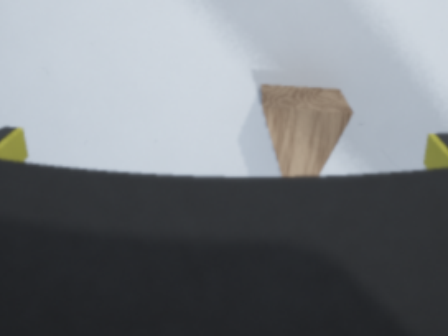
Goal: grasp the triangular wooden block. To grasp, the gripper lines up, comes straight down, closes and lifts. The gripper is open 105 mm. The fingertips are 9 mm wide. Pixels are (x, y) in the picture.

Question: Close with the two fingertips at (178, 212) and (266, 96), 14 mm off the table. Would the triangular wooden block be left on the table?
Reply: Yes.
